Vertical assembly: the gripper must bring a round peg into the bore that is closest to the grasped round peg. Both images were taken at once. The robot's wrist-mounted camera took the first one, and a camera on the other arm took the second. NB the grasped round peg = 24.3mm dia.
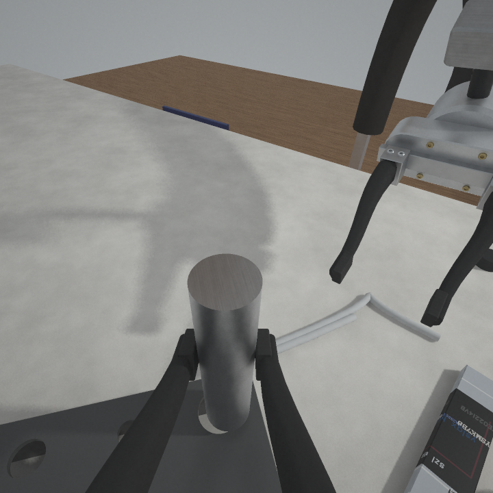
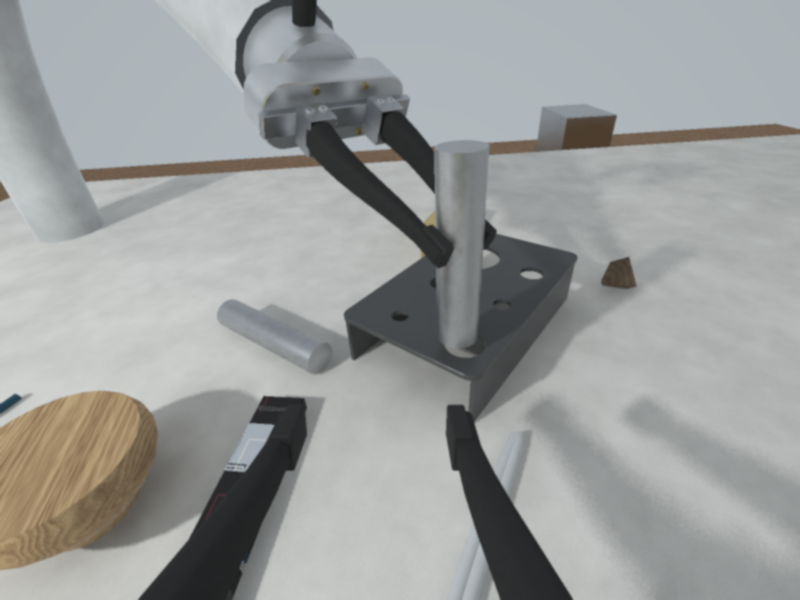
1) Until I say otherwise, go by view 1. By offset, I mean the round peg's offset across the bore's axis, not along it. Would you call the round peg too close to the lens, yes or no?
Yes
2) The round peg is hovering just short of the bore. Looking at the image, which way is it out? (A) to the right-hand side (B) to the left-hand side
A
